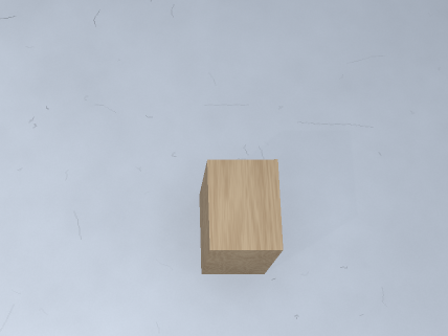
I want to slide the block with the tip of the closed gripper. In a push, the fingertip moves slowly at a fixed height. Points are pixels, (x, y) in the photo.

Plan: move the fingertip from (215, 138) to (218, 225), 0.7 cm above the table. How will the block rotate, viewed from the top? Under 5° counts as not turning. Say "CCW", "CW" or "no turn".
CCW
